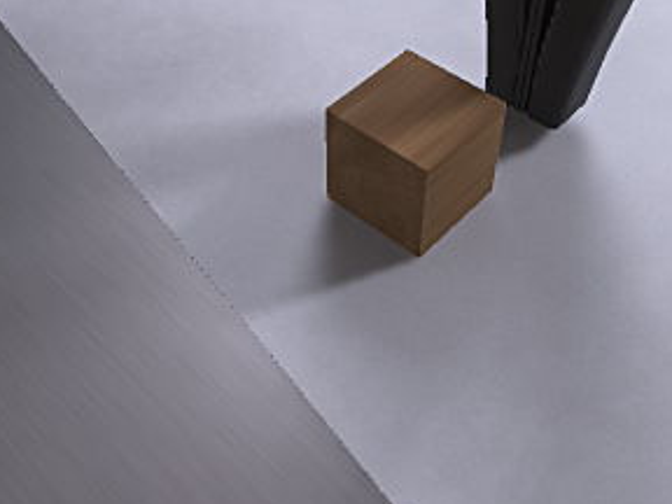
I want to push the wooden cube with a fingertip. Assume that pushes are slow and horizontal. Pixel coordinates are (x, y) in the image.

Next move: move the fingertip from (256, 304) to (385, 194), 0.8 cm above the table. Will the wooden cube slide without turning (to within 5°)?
Yes.
